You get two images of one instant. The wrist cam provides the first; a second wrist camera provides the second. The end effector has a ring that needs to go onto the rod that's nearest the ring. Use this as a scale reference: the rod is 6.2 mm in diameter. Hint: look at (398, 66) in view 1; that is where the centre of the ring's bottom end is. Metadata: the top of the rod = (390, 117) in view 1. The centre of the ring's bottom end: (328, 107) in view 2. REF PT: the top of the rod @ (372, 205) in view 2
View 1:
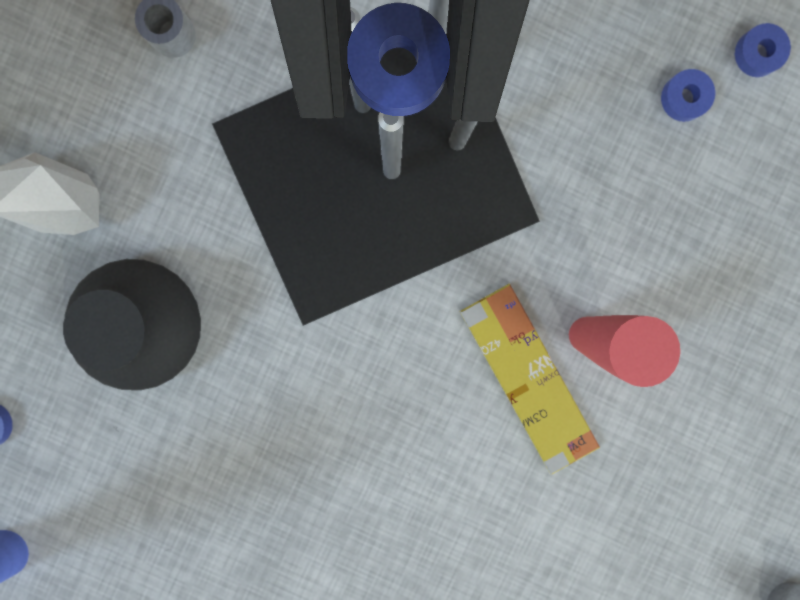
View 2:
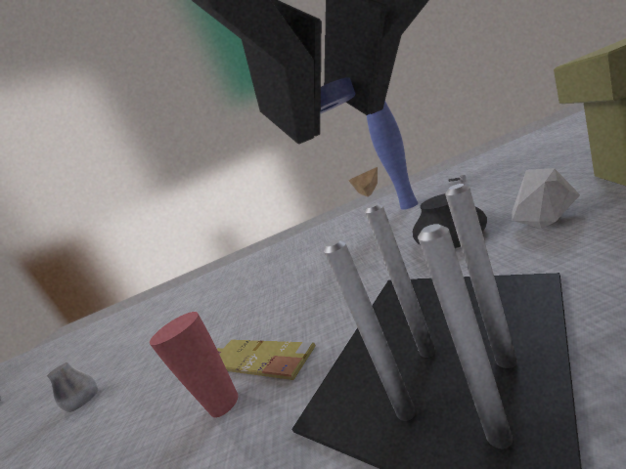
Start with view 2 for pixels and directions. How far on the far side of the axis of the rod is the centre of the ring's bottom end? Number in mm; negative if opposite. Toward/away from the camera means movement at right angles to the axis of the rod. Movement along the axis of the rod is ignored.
+0.3
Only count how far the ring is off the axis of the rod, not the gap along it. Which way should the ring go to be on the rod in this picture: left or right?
right
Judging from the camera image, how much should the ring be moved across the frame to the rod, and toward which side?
2.1 mm toward the right
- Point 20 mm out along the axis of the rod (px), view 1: (390, 85)
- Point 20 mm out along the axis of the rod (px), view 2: (350, 145)
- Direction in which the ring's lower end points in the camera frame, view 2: [0.39, 0.88, 0.26]
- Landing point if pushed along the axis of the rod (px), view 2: (366, 207)
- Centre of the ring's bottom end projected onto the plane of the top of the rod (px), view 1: (397, 123)
